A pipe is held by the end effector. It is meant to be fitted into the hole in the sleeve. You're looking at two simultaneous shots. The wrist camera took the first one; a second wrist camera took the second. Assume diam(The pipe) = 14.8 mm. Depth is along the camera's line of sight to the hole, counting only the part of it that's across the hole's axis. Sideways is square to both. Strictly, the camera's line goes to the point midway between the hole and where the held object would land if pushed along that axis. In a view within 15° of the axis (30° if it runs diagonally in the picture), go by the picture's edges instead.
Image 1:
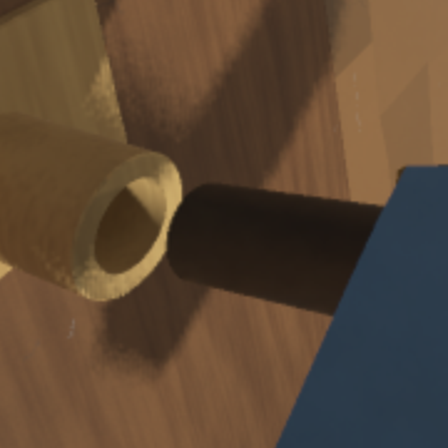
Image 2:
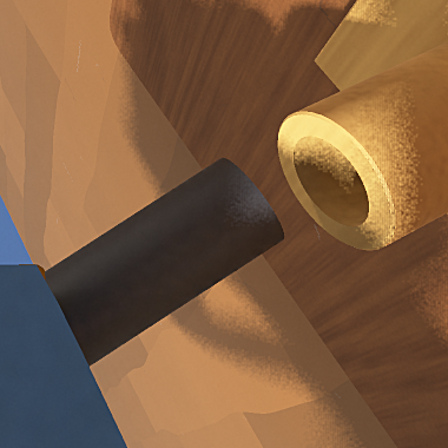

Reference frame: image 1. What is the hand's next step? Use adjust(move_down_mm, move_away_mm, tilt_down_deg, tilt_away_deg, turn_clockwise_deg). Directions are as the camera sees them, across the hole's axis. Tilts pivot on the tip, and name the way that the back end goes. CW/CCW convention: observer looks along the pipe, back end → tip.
adjust(2.6, -1.4, 5, 13, 0)
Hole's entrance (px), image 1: [132, 225]
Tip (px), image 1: [204, 231]
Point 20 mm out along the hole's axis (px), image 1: [232, 260]
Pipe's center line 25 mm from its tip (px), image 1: [325, 254]
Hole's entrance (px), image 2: [328, 181]
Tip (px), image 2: [250, 198]
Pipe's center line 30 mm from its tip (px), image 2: [87, 303]
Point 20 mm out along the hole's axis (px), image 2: [221, 234]
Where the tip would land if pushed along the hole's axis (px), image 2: [315, 166]
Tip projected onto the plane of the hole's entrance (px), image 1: [145, 211]
